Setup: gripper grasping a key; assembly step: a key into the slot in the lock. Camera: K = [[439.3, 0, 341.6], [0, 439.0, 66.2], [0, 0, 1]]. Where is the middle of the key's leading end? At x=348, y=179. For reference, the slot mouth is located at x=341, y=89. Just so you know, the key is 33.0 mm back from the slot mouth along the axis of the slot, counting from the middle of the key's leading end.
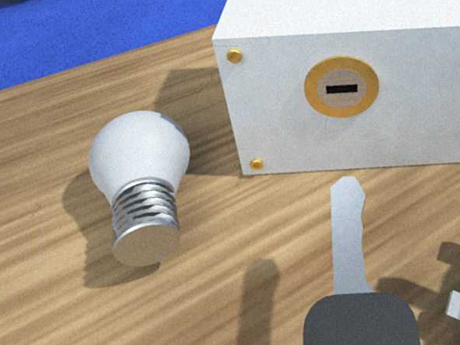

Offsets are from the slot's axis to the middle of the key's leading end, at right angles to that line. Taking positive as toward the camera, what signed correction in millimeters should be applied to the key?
+3.1 mm
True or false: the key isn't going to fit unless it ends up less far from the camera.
True
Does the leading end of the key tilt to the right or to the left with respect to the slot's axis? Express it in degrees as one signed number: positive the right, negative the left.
0
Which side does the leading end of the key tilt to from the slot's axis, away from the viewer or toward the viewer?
Toward
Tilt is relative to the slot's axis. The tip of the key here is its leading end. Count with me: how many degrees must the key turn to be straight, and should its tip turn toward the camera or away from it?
3 degrees, away from the camera.
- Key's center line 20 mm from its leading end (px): x=354, y=256
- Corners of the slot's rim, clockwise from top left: x=325, y=85, x=357, y=84, x=357, y=92, x=326, y=94
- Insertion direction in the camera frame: [-0.04, -0.55, 0.83]
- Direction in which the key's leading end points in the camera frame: [-0.05, -0.59, 0.81]
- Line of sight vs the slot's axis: 37°
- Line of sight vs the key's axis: 51°
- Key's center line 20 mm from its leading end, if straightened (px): x=354, y=254
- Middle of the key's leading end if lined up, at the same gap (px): x=347, y=171
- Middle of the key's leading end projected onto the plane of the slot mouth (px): x=342, y=97
